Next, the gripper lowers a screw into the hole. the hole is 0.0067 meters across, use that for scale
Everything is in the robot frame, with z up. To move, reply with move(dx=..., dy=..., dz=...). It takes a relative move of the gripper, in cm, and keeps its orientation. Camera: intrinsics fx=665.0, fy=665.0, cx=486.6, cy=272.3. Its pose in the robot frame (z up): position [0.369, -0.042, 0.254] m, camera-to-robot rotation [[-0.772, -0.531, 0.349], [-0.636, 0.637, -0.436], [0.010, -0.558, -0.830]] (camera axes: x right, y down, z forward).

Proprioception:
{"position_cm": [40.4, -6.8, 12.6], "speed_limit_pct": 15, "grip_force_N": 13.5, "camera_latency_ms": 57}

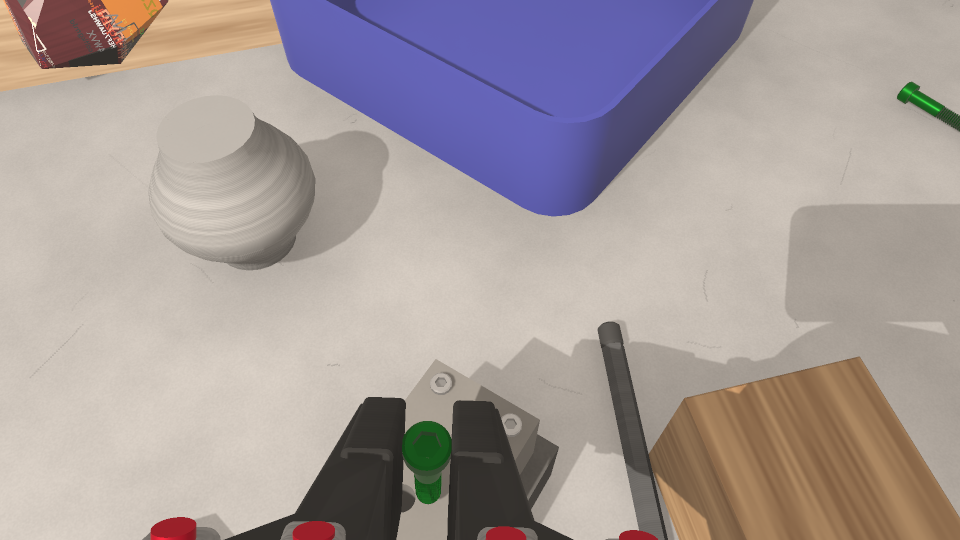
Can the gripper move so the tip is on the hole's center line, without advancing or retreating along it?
move(dx=0.5, dy=0.5, dz=0.0)
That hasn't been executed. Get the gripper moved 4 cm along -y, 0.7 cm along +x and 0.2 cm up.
move(dx=0.7, dy=-4.0, dz=0.2)
